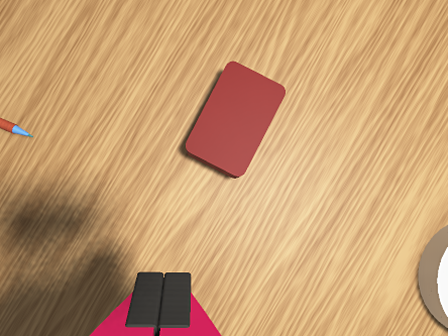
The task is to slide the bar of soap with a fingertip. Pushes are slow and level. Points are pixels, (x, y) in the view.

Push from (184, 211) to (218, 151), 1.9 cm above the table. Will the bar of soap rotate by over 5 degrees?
No.
